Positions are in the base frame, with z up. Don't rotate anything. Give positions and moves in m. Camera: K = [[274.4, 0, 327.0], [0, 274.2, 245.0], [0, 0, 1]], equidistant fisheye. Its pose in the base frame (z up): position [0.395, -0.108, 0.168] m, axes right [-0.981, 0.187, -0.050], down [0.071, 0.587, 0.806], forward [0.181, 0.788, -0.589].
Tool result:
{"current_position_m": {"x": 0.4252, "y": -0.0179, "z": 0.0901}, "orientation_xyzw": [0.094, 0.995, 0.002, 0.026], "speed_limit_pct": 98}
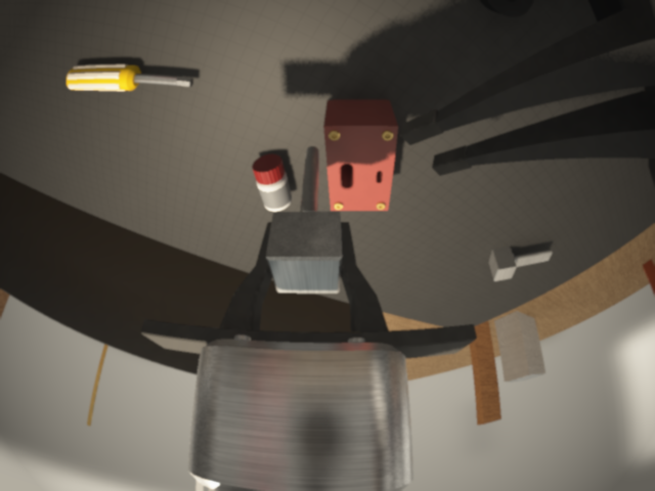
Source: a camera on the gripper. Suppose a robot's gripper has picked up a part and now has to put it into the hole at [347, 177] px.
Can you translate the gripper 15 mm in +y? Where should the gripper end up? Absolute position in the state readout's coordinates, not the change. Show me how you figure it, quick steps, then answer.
Now at {"x": 0.4252, "y": -0.0179, "z": 0.0901}
Move by {"x": 0.0000, "y": 0.0150, "z": 0.0000}
x: 0.4252 + 0.0000 = 0.4252
y: -0.0179 + 0.0150 = -0.0029
z: 0.0901 + 0.0000 = 0.0901
Answer: {"x": 0.4252, "y": -0.0029, "z": 0.0901}
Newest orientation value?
[0.094, 0.995, 0.002, 0.026]
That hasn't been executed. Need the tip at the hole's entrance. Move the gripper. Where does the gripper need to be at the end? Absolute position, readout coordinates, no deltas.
{"x": 0.4073, "y": -0.0017, "z": 0.0897}
